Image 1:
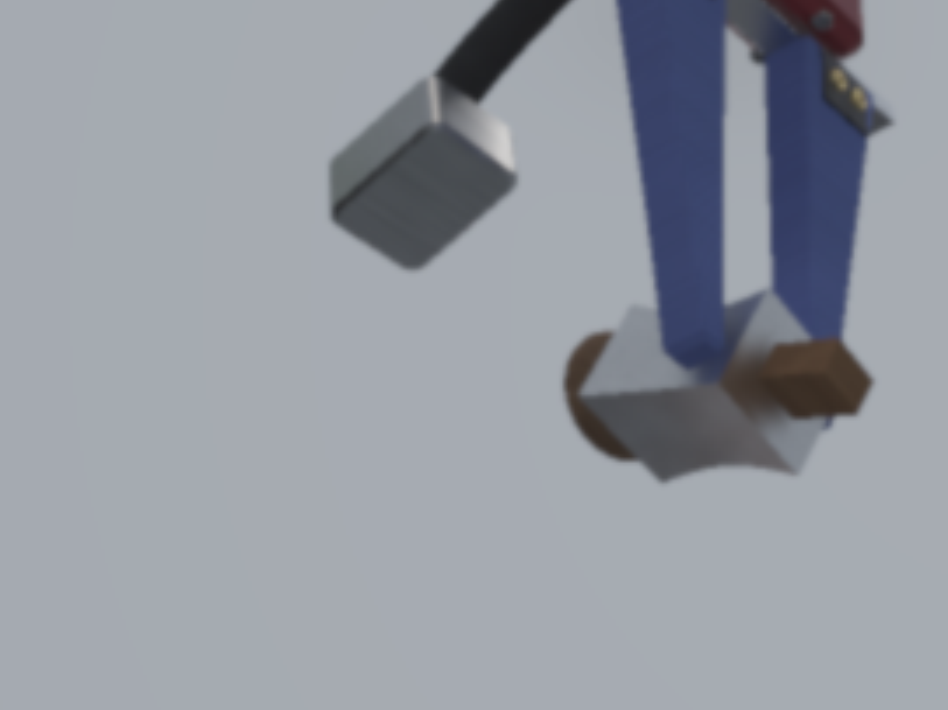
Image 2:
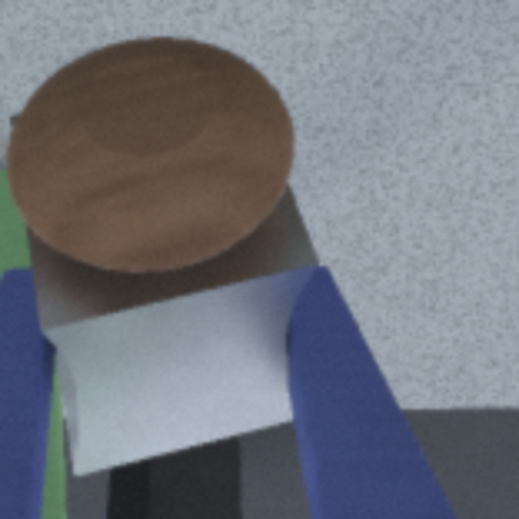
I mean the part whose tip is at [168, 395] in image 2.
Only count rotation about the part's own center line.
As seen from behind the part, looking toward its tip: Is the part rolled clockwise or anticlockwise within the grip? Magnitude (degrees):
Anticlockwise, 12.1 degrees
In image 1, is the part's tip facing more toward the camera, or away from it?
Toward
